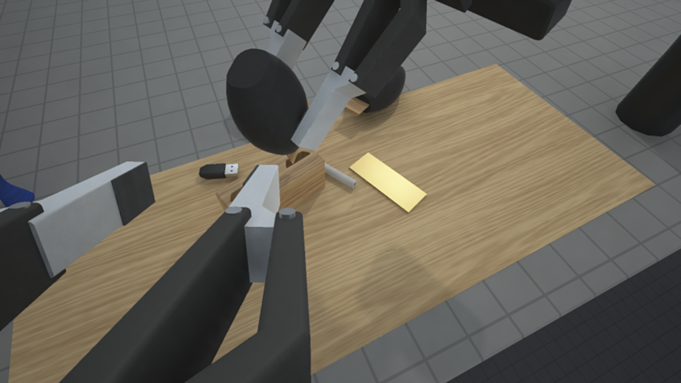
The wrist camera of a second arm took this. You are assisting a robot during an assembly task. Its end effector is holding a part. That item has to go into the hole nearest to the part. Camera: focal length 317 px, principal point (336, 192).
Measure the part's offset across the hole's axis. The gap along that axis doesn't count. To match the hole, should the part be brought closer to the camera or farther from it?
Farther
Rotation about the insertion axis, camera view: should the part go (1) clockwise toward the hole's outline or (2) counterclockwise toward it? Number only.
1
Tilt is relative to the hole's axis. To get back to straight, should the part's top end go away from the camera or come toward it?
Away
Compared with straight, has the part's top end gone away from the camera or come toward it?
Toward
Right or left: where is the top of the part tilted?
left
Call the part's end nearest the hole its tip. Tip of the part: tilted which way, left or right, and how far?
12° to the right
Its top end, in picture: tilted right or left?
left
